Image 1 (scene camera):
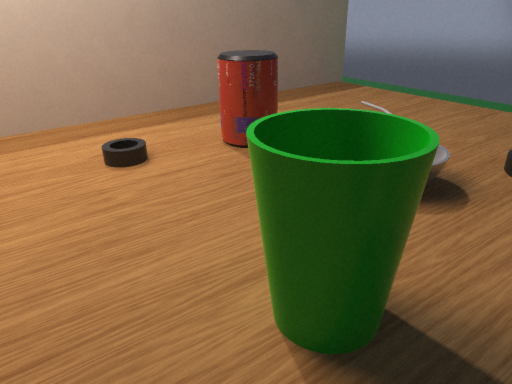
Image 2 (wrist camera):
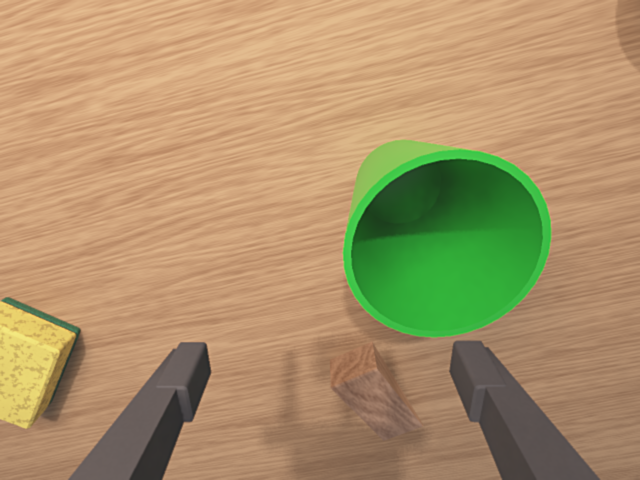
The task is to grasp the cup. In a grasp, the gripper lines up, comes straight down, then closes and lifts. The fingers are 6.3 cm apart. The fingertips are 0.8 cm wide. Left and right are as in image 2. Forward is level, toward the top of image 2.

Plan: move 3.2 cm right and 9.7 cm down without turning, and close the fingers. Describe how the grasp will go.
It's held firmly, and lifts cleanly.

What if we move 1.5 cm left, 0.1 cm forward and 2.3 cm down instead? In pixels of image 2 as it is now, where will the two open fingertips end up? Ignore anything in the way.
(183, 305) and (382, 303)

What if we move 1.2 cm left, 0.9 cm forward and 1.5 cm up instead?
(133, 369) and (420, 368)

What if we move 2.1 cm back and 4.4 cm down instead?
(247, 325) and (409, 324)

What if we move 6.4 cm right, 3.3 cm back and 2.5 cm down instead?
(419, 385) and (599, 385)
